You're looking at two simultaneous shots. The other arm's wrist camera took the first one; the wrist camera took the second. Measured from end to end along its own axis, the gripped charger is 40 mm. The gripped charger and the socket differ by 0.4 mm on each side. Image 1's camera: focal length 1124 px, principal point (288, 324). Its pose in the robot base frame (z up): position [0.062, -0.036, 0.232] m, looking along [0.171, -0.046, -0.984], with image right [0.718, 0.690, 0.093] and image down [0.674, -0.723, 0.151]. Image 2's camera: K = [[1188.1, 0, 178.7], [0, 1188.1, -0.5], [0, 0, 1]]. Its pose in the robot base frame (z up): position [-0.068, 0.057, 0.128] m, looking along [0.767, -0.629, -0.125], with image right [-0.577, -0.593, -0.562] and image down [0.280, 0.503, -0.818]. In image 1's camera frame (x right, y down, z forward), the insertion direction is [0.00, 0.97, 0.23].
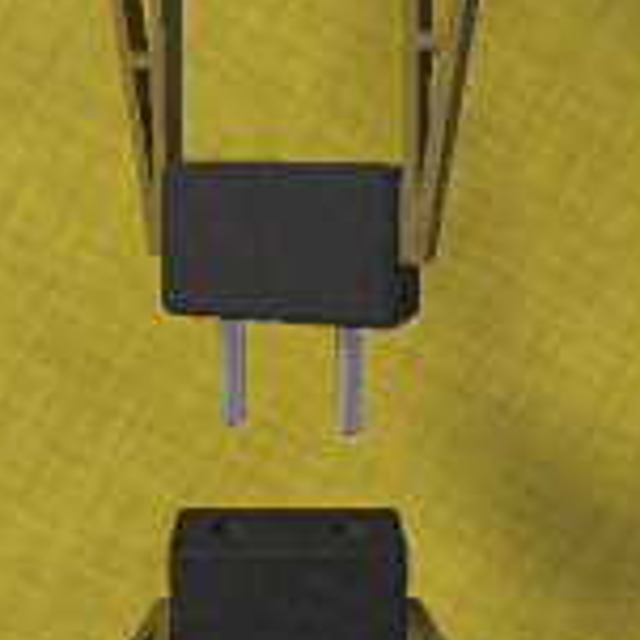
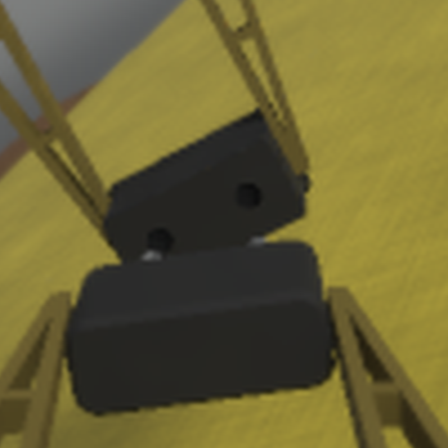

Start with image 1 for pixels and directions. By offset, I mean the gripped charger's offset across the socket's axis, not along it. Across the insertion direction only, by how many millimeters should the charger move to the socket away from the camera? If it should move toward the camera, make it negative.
-2.2 mm
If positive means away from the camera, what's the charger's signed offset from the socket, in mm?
+2.2 mm
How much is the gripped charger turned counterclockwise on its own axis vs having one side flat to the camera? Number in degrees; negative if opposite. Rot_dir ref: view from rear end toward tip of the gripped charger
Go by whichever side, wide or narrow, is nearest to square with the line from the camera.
-19
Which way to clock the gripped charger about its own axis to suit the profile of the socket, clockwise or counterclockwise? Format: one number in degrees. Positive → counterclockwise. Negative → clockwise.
+20
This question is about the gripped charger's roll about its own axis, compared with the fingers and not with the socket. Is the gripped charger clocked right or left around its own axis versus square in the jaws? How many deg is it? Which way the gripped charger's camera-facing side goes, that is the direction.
right, 8°
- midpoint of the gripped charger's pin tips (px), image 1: (288, 427)
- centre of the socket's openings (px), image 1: (288, 528)
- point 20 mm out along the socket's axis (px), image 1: (288, 405)
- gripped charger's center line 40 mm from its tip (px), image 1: (290, 165)
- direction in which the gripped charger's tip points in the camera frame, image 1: [-0.01, 0.98, 0.18]
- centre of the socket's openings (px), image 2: (203, 218)
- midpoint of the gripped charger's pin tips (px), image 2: (205, 255)
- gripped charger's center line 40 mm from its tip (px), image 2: (198, 355)
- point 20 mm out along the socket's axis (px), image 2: (198, 252)
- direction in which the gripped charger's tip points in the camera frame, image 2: [0.05, -0.15, 0.99]
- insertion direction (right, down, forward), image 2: [0.06, -0.10, 0.99]
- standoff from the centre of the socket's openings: 15.8 mm
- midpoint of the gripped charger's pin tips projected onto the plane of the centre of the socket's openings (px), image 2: (209, 228)
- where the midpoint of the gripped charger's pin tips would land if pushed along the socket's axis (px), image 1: (288, 523)
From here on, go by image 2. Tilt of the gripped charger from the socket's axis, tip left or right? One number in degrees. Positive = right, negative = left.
-1
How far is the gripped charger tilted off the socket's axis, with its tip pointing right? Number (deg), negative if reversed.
-1
